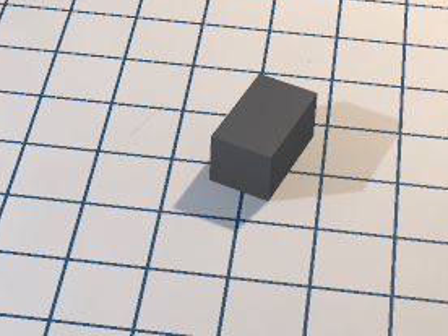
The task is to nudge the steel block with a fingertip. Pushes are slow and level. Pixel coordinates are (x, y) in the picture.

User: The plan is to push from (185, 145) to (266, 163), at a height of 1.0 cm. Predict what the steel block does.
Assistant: It slides, and turns counterclockwise by about 40° (seen from above).
